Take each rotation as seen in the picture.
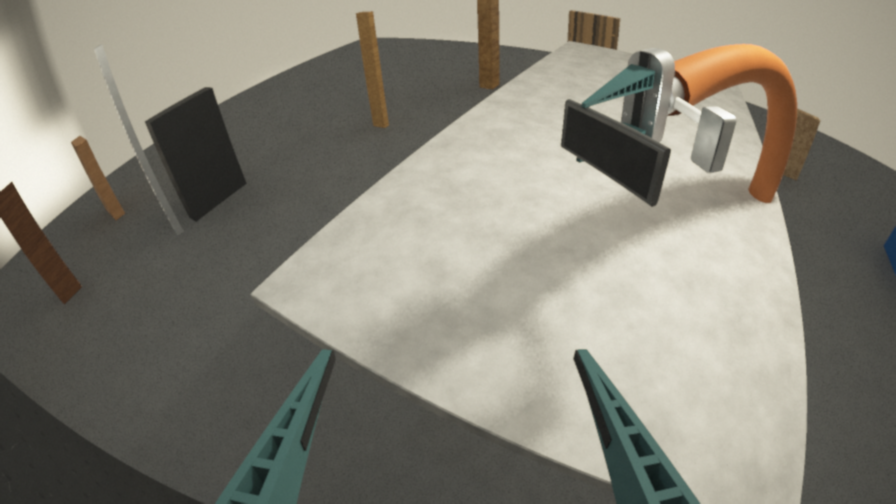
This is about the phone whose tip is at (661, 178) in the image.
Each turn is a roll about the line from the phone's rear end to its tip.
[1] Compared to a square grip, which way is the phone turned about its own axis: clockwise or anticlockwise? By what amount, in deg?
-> clockwise, 4°
